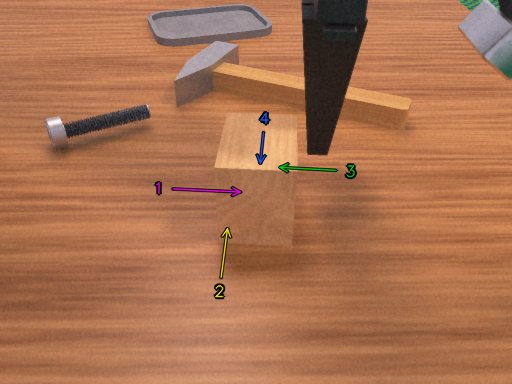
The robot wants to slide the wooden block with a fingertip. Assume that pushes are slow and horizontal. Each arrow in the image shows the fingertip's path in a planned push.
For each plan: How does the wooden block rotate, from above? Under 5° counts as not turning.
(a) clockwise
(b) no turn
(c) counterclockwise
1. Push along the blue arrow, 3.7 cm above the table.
b
